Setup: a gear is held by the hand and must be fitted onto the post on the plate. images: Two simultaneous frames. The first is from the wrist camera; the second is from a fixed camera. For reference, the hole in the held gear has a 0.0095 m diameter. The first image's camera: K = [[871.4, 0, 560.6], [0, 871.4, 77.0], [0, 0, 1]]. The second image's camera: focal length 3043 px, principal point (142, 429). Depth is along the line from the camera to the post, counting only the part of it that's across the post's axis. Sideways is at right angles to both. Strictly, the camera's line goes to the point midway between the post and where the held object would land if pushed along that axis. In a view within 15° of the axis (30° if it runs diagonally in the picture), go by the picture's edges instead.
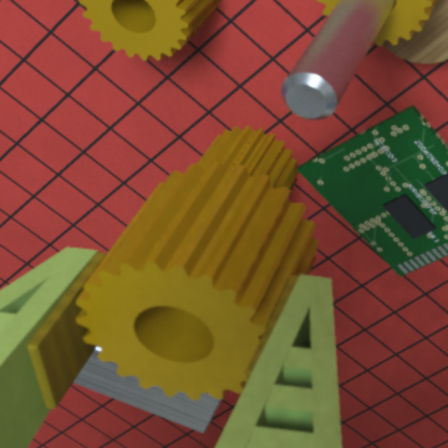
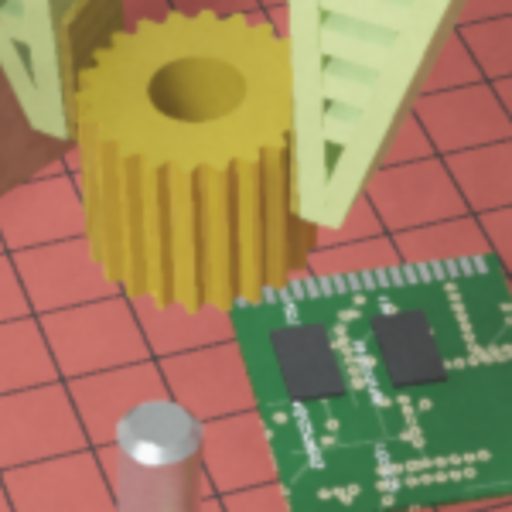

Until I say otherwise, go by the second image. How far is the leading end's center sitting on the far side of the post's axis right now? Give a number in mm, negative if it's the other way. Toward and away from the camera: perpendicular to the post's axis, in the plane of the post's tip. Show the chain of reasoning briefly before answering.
The second image: leading end at (202, 230), post at (160, 423)
The first image: leading end at (234, 230), post at (306, 101)
Let g be the gap along the axis, d the offset away from the second image's camera, and s the offset to the right in the second image
s ≈ 4.0 mm
In the second image it looks 19.4 mm out along the axis: 0.68 g + 0.73 d - 0.01 s = 19.4
In the first image it looks 0.9 mm across the axis (right is positive): 0.82 d - 0.58 s = 0.9
Solving: g = 24.4 mm, d = 3.9 mm
Answer: 3.9
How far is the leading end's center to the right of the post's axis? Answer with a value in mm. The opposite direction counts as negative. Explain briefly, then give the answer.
Leading end at (202, 230), post at (160, 423)
Gap along the axis ≈ 24.4 mm
Pushed straight on, it lands at (198, 397)
Its miss has a component of 37.8 px to the right
Scale that way ≈ 9.48 px/mm
Offset = 37.8 / 9.48 = 4.0 mm
Answer: 4.0
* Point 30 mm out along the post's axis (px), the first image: (225, 231)
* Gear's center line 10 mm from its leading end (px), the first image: (204, 282)
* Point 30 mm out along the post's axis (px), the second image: (162, 215)
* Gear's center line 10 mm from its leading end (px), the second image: (199, 156)
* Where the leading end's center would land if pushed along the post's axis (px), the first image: (297, 126)
